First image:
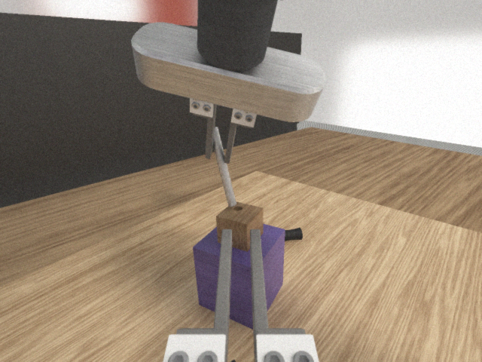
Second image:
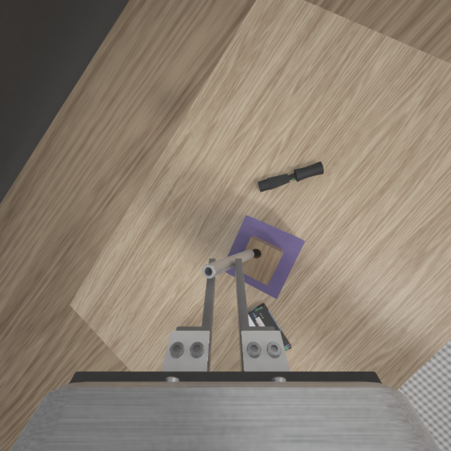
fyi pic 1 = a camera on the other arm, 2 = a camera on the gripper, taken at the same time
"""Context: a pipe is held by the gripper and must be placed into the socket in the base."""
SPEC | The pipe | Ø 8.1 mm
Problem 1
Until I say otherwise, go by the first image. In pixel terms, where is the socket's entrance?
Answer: (237,208)
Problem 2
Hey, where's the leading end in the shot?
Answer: (232,204)
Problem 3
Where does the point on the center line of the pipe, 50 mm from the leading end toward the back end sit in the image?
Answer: (219,154)
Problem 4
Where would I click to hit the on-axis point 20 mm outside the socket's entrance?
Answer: (237,189)
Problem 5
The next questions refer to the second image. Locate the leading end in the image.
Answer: (249,253)
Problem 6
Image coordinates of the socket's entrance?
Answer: (256,253)
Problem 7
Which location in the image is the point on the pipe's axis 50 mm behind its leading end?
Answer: (226,263)
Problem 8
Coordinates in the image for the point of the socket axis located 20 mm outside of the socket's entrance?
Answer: (253,257)
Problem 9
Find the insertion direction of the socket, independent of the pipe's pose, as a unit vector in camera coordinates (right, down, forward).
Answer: [0.24, -0.01, 0.97]
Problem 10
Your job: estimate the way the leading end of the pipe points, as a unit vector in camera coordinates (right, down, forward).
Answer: [0.42, 0.00, 0.91]
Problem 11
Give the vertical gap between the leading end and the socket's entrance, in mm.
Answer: 4 mm
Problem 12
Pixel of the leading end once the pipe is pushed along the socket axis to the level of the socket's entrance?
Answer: (250,253)
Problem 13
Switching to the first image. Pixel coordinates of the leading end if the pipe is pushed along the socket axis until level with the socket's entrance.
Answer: (232,208)
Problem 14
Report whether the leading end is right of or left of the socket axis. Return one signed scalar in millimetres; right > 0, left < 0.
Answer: -5
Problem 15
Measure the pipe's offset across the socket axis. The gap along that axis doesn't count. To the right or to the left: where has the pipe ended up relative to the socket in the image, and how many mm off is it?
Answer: To the left, 5 mm
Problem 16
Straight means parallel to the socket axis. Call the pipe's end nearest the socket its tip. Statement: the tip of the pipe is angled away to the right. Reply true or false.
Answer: true
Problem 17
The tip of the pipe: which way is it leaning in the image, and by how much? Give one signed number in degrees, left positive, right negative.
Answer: -11°
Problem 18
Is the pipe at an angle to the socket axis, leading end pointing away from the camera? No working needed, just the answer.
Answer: No
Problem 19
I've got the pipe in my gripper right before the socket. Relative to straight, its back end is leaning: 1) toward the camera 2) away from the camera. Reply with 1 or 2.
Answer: 2
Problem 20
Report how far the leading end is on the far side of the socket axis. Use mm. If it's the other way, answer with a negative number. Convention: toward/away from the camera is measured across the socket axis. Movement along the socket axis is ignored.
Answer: 1
